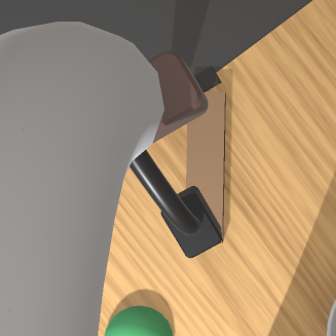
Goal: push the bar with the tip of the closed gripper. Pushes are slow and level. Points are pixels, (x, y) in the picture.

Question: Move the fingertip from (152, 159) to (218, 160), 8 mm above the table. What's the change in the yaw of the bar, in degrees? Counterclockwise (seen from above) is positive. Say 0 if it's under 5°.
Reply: -25
